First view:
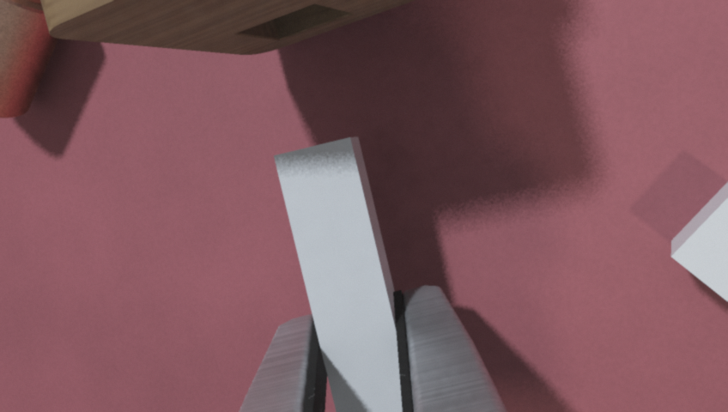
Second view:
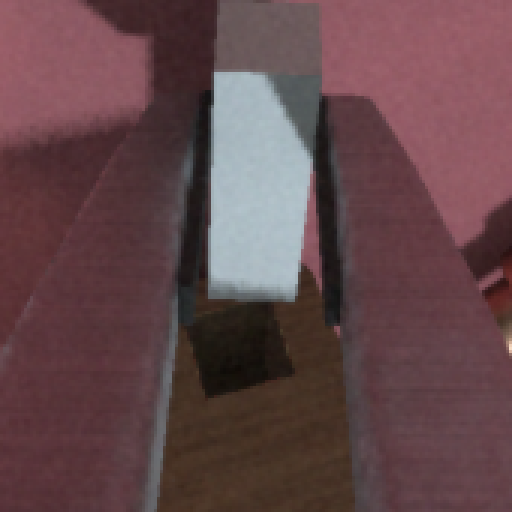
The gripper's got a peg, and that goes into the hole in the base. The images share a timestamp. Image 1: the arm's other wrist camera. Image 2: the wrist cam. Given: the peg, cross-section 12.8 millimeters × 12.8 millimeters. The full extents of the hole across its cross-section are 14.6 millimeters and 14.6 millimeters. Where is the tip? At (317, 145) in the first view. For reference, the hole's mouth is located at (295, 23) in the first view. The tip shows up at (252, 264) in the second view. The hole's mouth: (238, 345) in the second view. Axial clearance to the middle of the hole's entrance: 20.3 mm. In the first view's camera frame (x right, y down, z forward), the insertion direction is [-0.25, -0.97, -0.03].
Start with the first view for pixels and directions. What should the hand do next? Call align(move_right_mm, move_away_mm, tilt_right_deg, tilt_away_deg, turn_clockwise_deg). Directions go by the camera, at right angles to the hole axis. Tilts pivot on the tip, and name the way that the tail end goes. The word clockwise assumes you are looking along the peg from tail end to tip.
align(1.5, -2.7, 1, -2, -18)

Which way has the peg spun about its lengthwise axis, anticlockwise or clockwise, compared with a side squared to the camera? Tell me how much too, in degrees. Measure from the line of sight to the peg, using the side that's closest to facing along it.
9° anticlockwise
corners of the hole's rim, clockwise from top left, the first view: (235, 34), (313, 4), (352, 13), (279, 40)
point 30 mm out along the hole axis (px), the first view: (341, 199)
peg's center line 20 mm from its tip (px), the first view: (345, 259)
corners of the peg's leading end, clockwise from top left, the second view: (212, 228), (294, 230), (295, 301), (208, 299)
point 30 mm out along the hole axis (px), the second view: (240, 240)
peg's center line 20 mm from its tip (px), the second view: (258, 180)
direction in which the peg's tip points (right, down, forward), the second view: [-0.06, 0.74, 0.67]
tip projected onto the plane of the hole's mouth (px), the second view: (250, 332)
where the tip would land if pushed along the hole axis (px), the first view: (287, 29)

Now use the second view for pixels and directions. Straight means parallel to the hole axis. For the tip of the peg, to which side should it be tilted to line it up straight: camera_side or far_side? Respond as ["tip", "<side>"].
["tip", "far_side"]

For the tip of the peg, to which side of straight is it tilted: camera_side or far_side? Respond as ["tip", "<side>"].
["tip", "camera_side"]
